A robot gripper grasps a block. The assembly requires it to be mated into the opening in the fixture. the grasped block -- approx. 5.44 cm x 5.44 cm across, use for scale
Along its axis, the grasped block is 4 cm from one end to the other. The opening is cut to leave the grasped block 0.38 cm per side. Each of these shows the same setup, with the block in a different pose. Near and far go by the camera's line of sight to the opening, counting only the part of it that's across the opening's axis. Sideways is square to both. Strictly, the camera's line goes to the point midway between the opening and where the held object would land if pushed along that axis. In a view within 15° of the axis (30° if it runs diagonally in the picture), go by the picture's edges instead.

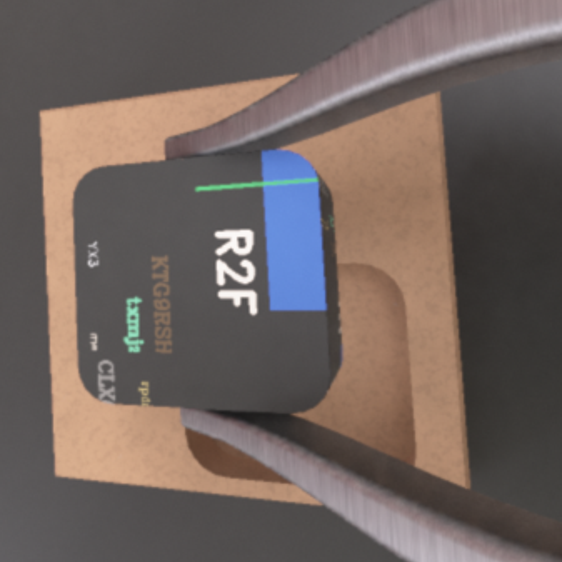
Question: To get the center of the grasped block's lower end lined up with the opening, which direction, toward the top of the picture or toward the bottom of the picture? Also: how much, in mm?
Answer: Down, 27.7 mm

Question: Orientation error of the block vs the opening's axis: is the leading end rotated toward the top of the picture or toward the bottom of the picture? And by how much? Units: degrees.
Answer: Down, 2.0°

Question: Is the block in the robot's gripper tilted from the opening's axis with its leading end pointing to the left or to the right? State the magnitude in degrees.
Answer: Left, 1.3°
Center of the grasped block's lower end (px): [227, 279]
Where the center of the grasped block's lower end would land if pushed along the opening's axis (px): [245, 275]

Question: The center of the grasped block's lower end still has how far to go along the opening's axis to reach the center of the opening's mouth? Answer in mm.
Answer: Unclear from nearly end-on: probably 17 to 41 mm. A look from the side would help.

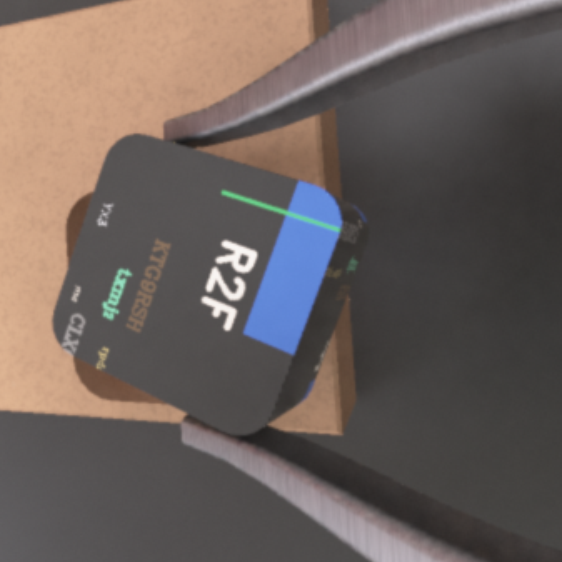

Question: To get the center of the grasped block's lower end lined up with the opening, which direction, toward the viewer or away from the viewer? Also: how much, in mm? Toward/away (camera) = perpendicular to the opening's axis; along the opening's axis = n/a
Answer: Away, 20.5 mm

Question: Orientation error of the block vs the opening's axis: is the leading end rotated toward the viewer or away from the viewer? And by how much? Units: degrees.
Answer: Toward, 1.6°

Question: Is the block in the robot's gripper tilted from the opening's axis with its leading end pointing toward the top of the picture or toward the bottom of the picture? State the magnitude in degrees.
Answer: Down, 5.3°
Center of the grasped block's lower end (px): [234, 276]
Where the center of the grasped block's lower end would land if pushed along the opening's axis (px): [239, 275]
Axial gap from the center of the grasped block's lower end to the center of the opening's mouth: 5.5 mm

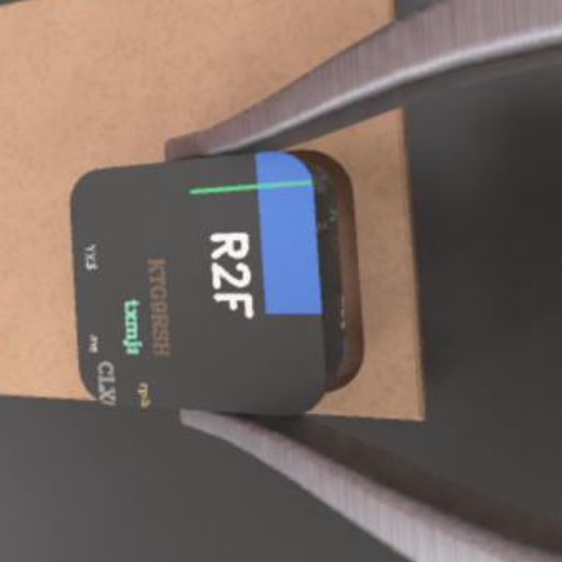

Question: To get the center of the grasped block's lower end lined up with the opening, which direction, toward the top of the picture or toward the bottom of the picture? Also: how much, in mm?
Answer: 0.0 mm

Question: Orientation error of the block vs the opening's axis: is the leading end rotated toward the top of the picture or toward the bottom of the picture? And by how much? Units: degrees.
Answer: 0.0°

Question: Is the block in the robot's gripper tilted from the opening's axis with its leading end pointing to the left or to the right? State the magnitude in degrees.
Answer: 0.0°
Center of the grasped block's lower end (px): [230, 273]
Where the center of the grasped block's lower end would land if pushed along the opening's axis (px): [232, 272]

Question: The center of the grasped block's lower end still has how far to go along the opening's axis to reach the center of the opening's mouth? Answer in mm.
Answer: Unclear from nearly end-on: probably 0 to 16 mm. A look from the side would help.
